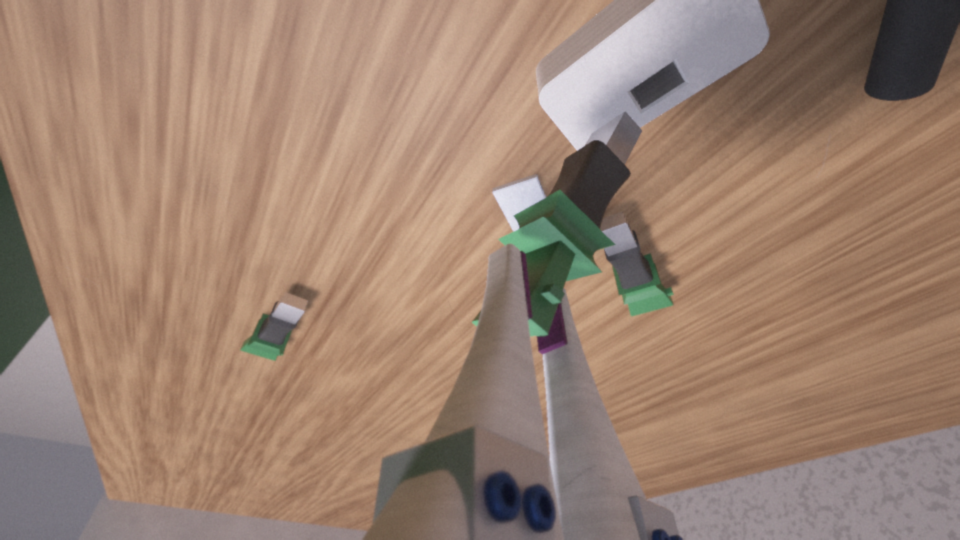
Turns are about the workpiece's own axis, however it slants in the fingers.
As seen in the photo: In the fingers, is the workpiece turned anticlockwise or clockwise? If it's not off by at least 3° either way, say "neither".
Anticlockwise
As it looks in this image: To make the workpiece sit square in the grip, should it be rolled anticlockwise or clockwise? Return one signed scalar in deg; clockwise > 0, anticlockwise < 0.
16
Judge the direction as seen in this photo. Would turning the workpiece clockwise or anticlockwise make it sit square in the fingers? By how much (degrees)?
Clockwise, 16°
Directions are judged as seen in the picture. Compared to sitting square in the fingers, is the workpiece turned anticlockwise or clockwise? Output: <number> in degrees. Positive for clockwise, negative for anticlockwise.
-16
